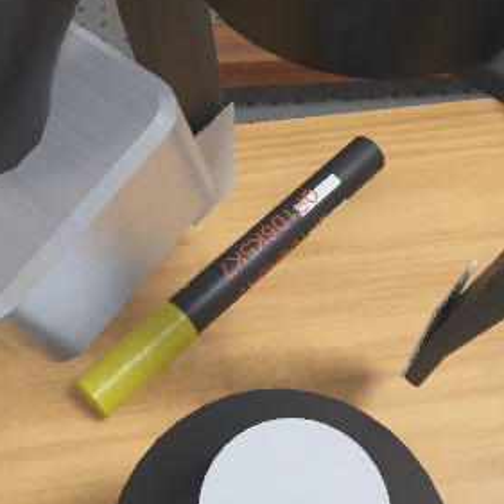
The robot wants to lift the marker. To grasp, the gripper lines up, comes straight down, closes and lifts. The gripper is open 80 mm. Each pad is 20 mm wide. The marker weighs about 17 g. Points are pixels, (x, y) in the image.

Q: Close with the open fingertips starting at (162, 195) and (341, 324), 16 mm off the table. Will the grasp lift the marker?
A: No.
